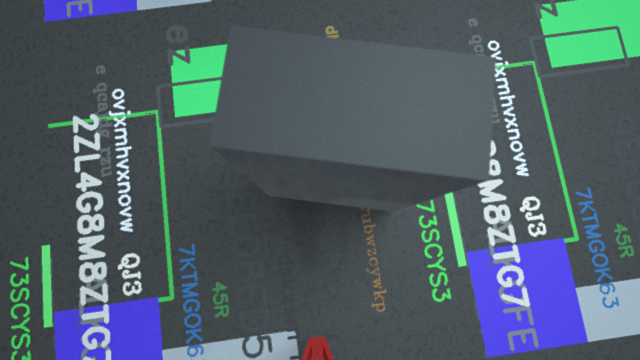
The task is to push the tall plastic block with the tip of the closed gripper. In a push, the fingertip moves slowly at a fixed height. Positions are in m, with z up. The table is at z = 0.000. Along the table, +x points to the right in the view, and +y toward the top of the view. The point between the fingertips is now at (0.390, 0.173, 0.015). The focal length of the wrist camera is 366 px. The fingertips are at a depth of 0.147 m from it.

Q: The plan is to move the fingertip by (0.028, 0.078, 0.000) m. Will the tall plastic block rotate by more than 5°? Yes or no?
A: Yes
